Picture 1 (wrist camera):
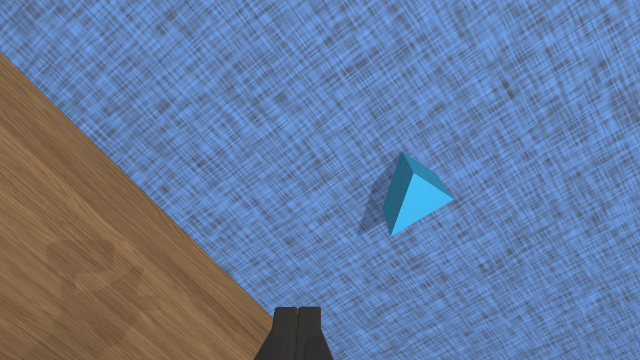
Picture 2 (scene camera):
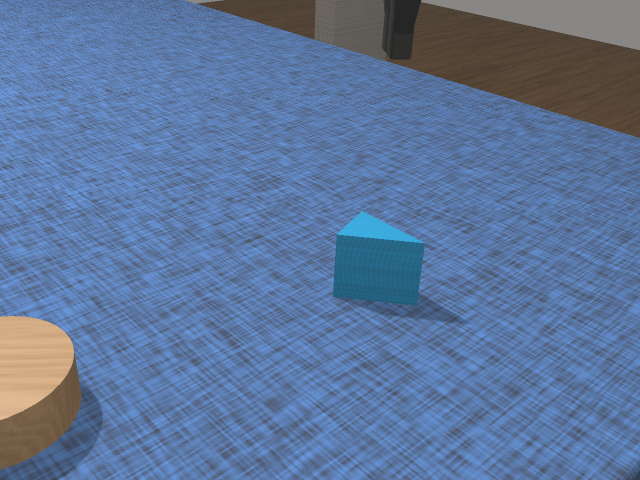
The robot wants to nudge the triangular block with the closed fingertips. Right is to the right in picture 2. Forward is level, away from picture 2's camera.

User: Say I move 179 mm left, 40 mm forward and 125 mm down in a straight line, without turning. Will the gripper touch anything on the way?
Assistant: No.
